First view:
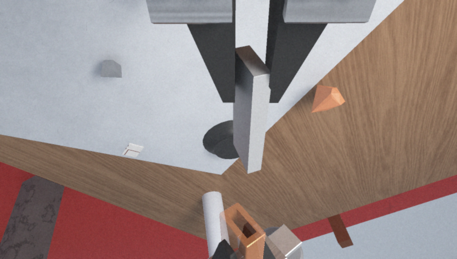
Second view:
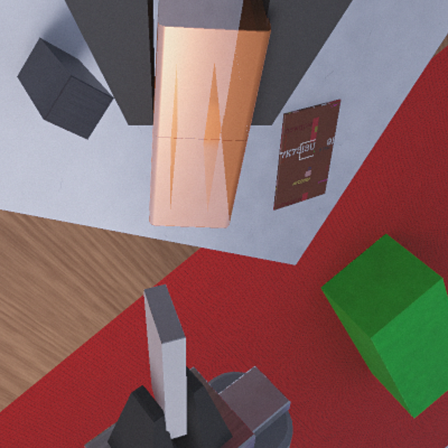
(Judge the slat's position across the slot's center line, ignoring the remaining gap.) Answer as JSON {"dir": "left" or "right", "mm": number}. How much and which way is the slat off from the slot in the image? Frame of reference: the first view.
{"dir": "right", "mm": 1.6}
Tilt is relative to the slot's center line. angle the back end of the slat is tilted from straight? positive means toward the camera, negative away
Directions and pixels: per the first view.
+8°
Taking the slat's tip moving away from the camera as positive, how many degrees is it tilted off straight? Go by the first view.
8°
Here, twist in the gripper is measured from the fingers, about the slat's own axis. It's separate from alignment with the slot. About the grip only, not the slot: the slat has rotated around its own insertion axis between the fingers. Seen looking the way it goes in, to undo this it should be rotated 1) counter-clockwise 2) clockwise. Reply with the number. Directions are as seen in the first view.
2
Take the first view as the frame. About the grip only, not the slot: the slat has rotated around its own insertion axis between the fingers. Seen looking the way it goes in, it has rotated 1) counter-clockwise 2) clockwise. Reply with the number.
1
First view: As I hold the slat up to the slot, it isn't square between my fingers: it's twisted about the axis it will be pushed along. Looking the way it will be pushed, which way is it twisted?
Counterclockwise
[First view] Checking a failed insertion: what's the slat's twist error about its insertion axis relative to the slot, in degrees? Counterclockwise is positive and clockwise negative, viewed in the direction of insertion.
-17°
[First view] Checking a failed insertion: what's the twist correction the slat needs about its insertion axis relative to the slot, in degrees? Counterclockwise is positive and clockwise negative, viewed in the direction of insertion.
17°
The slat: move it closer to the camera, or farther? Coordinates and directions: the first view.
Closer
